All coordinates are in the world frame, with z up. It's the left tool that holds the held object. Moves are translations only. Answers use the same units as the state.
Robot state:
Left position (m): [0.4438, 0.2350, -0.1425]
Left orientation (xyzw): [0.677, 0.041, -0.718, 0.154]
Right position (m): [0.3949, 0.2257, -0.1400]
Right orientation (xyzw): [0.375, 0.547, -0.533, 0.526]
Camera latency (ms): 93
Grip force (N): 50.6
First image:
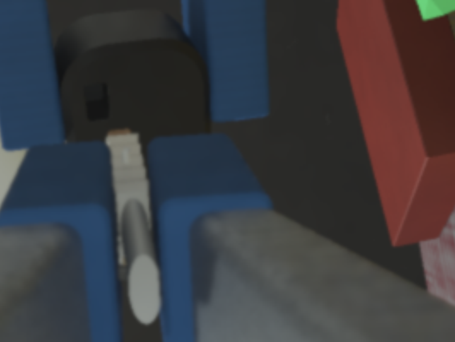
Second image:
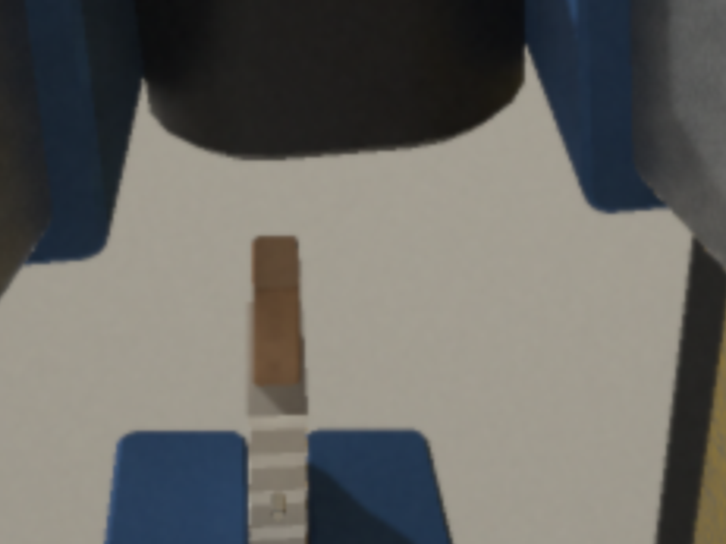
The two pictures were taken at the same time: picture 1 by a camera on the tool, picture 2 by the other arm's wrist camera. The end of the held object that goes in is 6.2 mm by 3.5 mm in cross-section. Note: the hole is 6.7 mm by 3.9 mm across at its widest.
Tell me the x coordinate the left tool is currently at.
0.4438 m
